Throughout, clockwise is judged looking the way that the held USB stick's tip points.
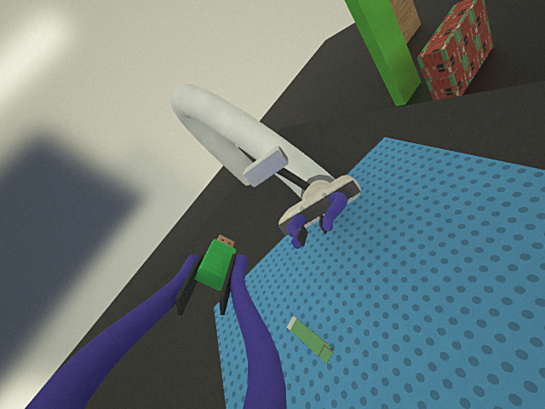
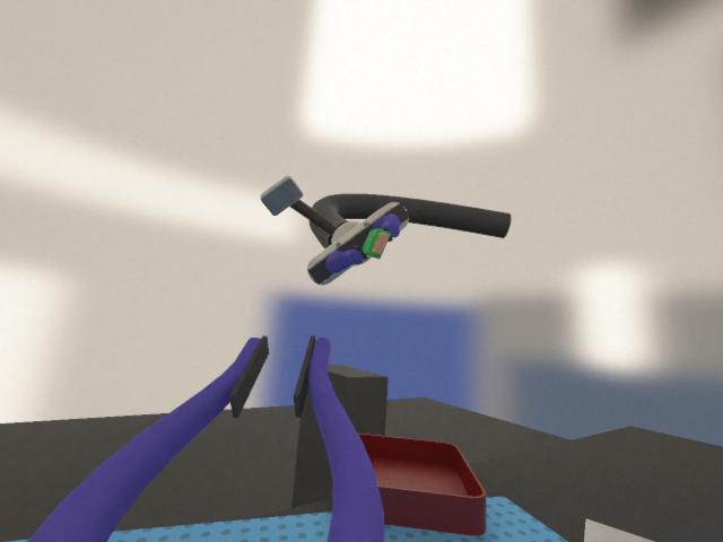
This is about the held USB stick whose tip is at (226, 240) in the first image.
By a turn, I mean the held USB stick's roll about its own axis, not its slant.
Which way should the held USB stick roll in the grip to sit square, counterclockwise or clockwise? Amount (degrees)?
30° counterclockwise
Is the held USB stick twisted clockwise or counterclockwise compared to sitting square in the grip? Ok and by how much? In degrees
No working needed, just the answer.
30° clockwise
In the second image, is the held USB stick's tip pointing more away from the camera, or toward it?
Toward
